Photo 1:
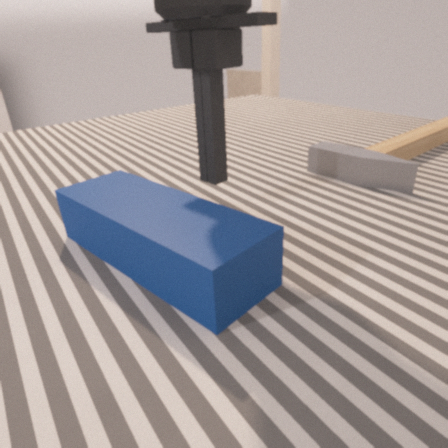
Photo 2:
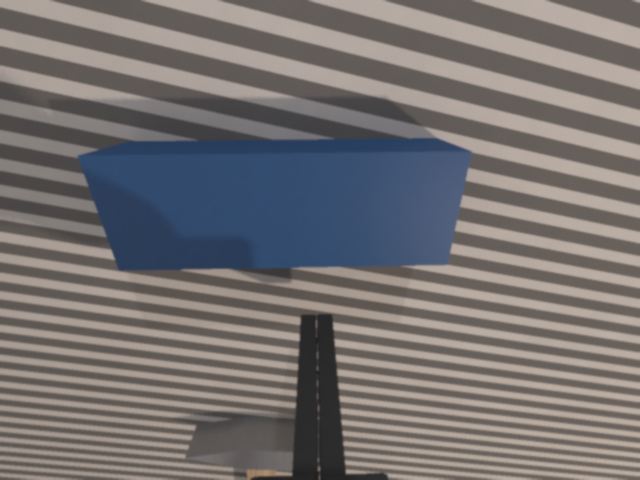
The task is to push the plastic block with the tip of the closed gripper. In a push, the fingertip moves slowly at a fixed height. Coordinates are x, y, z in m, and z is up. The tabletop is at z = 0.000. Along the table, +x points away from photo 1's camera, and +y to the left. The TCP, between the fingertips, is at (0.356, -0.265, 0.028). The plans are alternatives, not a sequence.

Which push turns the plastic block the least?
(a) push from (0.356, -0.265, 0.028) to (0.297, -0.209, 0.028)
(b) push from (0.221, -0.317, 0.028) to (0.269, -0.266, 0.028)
(b)

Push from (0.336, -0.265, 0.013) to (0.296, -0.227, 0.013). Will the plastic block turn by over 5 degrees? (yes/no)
no

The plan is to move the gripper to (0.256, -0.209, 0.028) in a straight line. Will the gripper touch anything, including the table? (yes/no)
yes
